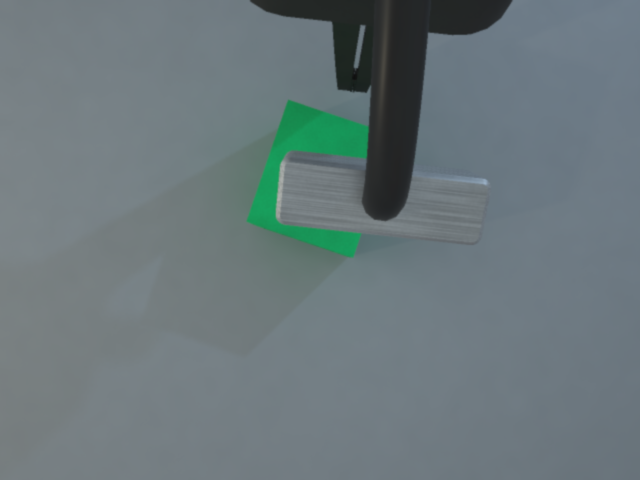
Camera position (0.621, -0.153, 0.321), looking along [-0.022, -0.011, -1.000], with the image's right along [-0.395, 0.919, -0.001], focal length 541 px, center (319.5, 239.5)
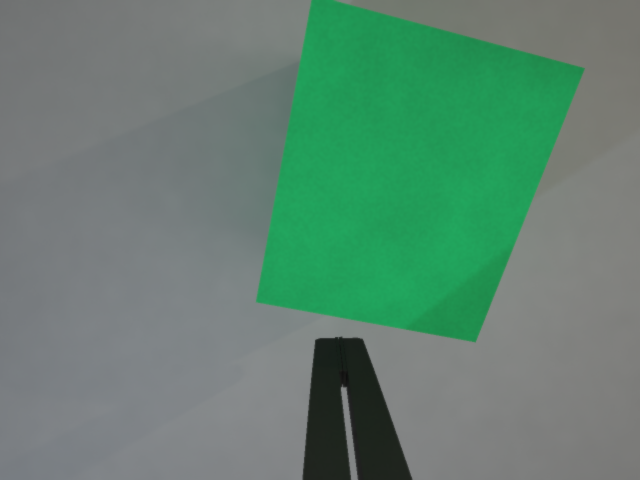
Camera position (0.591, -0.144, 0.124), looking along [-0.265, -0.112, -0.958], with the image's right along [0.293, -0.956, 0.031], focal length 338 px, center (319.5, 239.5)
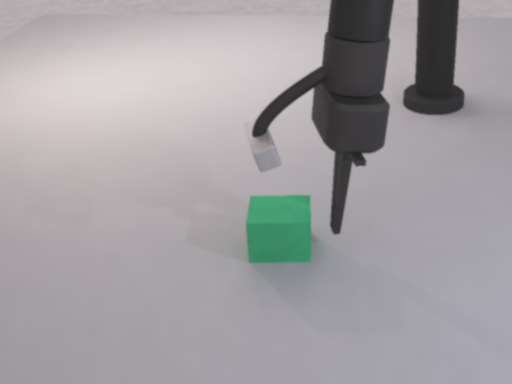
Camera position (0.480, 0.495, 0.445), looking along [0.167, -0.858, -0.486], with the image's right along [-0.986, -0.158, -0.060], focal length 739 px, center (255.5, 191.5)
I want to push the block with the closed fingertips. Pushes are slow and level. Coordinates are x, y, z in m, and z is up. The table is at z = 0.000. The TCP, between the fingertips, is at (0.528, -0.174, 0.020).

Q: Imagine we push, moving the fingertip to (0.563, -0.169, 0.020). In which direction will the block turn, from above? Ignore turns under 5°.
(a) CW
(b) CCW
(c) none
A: c
